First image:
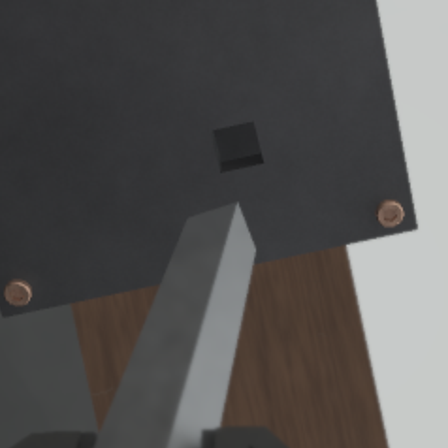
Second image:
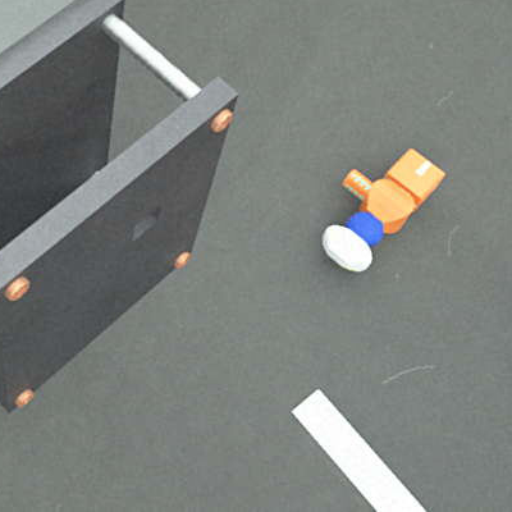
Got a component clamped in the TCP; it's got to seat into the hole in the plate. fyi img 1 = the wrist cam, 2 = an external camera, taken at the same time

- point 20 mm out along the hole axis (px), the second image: [202, 276]
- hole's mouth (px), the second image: [146, 223]
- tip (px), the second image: [302, 403]
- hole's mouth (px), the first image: [236, 147]
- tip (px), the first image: [222, 233]
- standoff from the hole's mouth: 58.7 mm
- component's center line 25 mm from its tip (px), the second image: [377, 490]
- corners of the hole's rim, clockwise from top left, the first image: [209, 131], [253, 121], [264, 163], [220, 172]
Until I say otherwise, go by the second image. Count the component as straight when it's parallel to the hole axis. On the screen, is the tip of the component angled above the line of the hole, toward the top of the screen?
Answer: Yes
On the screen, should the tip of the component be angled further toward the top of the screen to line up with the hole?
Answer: No
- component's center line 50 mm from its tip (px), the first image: [176, 385]
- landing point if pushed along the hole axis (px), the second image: [130, 236]
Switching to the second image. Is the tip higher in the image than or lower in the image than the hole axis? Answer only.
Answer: lower
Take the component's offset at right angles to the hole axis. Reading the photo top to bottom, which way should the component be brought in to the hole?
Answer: Toward the top
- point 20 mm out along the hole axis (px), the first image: [234, 181]
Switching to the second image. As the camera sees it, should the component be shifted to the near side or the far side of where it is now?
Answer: the far side
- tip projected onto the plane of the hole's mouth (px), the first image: [231, 119]
